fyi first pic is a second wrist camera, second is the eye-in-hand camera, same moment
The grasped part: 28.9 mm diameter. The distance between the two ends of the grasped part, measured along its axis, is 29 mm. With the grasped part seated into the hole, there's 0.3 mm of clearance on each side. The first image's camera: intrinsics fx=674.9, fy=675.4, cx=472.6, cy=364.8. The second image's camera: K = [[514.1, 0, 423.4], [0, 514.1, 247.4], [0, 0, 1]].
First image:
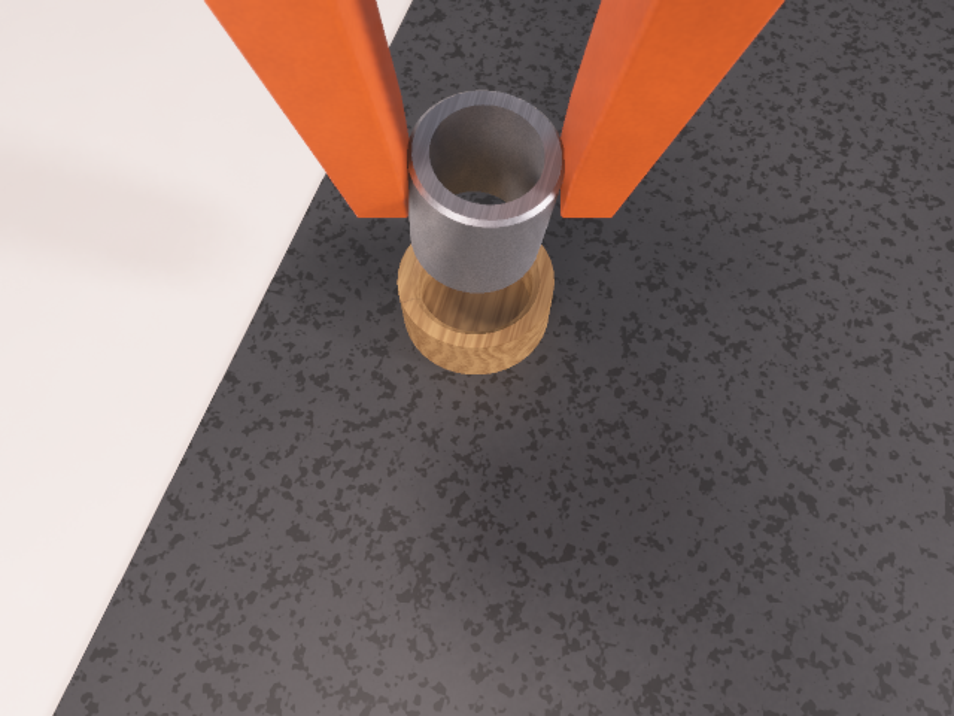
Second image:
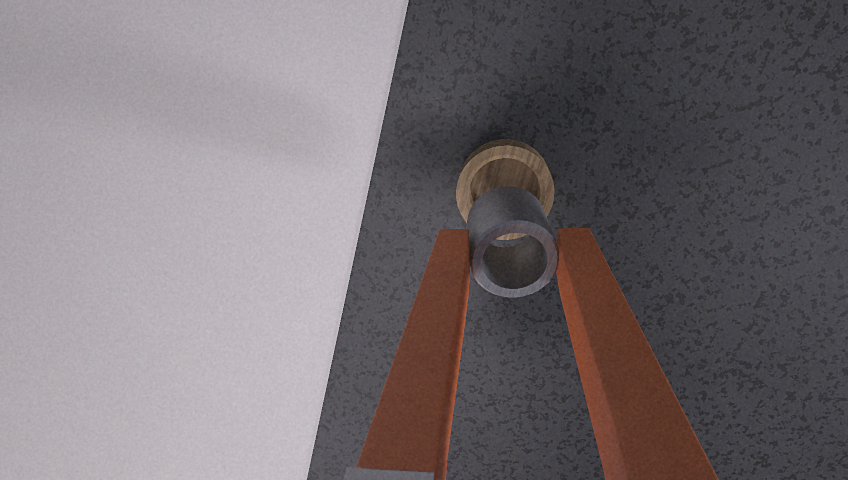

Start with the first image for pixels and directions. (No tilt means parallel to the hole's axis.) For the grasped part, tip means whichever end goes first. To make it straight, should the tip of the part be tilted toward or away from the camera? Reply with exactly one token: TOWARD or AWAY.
TOWARD
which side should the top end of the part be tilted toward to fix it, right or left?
left
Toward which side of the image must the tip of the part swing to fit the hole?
Right
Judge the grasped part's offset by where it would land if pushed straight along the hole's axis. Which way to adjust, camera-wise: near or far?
Far.
